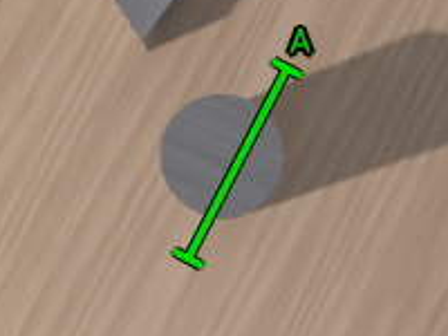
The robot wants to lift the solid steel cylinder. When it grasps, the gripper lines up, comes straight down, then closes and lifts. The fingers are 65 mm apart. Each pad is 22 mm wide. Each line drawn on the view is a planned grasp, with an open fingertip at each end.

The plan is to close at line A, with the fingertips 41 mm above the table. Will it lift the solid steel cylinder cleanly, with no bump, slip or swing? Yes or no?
Yes
